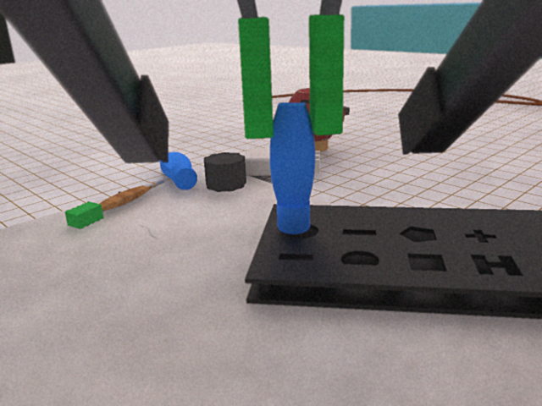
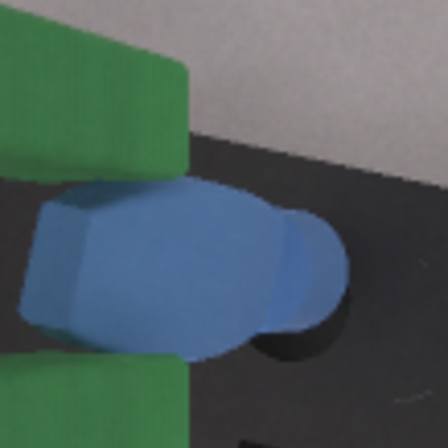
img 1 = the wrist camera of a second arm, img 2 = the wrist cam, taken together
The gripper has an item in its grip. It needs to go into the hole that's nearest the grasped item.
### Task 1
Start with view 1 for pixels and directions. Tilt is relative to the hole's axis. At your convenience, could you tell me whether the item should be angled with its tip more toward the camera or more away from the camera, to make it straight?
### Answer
Toward
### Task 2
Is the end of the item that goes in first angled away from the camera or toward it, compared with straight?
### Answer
away
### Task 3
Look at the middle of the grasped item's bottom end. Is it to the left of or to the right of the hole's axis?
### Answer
Left
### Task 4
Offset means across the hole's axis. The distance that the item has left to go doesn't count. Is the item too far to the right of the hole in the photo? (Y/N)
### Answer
N
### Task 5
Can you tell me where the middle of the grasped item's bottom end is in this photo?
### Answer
[293, 226]
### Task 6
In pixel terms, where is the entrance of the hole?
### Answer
[301, 230]
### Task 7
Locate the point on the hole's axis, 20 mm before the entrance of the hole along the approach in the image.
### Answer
[301, 179]
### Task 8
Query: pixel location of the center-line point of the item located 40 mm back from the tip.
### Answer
[291, 121]
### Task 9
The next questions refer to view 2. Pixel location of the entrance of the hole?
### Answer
[291, 299]
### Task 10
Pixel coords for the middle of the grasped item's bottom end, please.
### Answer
[293, 270]
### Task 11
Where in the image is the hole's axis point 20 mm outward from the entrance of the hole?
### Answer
[213, 301]
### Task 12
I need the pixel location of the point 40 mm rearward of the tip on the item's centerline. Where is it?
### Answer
[94, 266]
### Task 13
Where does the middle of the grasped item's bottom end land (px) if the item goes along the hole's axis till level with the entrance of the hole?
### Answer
[298, 270]
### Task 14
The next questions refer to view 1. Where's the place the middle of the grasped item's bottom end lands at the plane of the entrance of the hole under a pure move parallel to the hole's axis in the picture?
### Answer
[293, 230]
